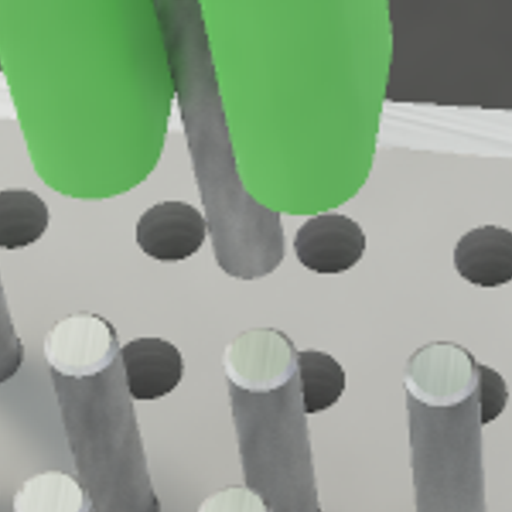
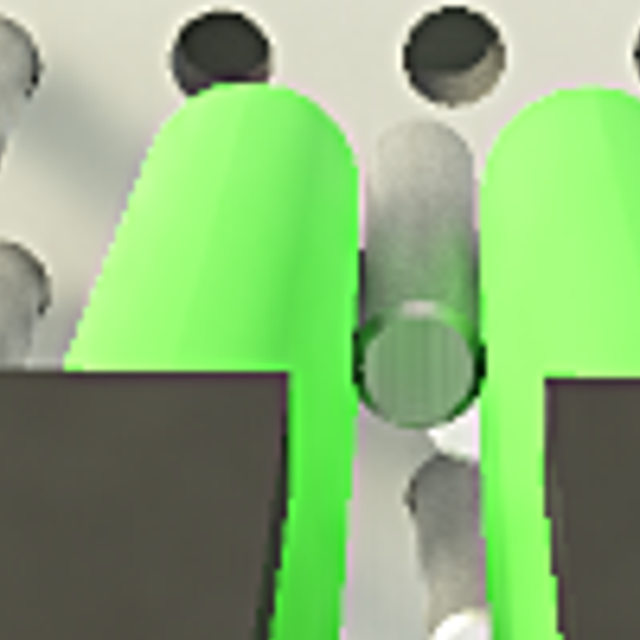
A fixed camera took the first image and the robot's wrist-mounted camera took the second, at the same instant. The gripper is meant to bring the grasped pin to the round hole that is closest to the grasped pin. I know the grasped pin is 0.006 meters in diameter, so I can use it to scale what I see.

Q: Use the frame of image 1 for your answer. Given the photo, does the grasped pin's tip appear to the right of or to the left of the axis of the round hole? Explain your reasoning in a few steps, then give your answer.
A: Tip at [250, 252], round hole at [308, 381]
Gap along the axis ≈ 23.1 mm
Pushed straight in, it lands at [273, 395]
Its miss has a component of 37.3 px to the left
Scale that way ≈ 11.27 px/mm
Offset = 37.3 / 11.27 = 3.3 mm
So: left

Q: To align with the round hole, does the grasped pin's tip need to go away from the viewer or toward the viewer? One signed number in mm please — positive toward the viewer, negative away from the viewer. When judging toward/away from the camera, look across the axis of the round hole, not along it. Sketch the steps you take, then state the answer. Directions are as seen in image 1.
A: Tip at [250, 252], round hole at [308, 381]
Gap along the axis ≈ 23.1 mm
Pushed straight in, it lands at [273, 395]
Its miss has a component of 9.1 px toward the viewer
Scale that way ≈ 9.71 px/mm
Offset = 9.1 / 9.71 = 0.9 mm
So: -0.9
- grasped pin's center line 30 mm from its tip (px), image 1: [200, 30]
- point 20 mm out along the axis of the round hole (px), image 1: [291, 258]
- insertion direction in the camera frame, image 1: [0.03, 0.42, 0.91]
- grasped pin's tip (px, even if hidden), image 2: [420, 168]
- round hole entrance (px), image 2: [454, 57]
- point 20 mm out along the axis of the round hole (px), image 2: [471, 124]
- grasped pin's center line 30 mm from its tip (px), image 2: [418, 314]
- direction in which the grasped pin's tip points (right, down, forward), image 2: [0.01, -0.25, 0.97]
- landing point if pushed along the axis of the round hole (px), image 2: [407, 85]
